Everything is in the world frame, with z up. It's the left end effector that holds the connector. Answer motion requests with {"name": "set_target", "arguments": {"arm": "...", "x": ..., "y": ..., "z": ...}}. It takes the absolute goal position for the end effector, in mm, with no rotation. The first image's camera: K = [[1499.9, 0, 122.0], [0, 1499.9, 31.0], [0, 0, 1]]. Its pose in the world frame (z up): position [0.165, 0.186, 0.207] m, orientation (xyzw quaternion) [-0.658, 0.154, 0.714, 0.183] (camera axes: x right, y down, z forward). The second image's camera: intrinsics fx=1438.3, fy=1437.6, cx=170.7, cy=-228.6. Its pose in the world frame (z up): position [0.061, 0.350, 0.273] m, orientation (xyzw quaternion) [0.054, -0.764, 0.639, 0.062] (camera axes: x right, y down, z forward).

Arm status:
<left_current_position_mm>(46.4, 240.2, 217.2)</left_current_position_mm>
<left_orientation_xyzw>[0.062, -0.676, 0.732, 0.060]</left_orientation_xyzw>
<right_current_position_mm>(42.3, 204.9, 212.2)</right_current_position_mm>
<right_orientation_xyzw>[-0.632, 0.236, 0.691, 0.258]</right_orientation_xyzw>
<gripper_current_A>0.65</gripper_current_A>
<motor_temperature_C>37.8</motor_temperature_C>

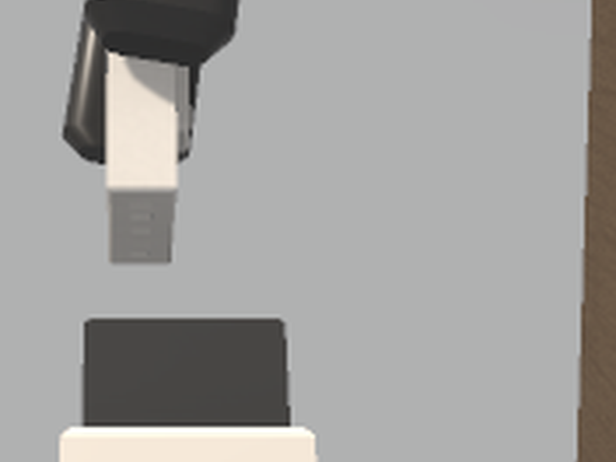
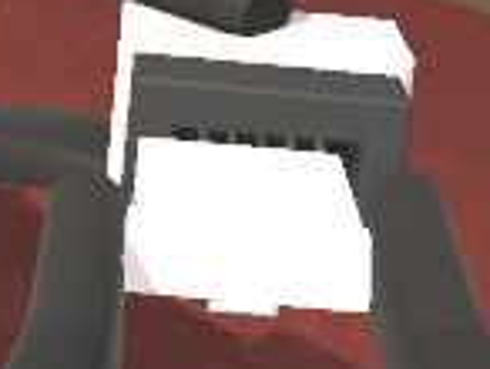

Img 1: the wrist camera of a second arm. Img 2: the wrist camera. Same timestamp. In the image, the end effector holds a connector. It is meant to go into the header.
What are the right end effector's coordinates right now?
(42.3, 204.9, 212.2)

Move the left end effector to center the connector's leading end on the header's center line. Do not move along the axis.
{"name": "set_target", "arguments": {"arm": "left", "x": 42.5, "y": 240.4, "z": 214.4}}
